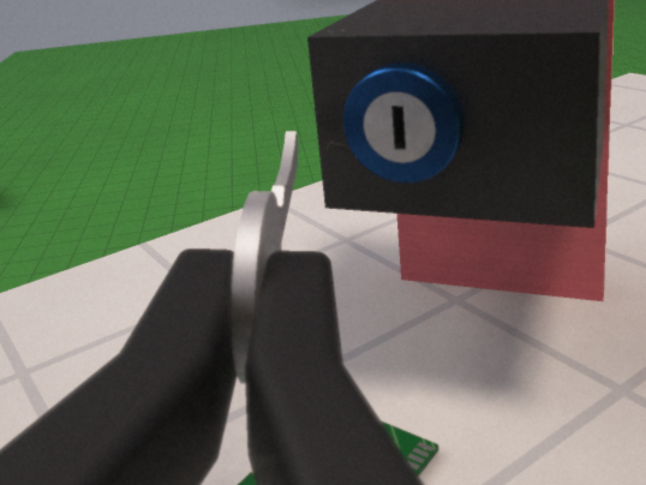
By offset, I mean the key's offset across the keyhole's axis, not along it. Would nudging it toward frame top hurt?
No
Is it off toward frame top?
No
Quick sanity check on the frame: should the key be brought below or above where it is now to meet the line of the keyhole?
Above
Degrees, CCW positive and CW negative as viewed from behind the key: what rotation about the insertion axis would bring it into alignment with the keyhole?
6°
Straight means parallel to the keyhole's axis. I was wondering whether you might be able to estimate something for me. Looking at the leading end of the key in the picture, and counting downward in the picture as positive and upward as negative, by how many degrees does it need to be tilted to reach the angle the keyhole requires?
+6°
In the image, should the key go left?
No
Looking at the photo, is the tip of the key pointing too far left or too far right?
It's pointing too far left.
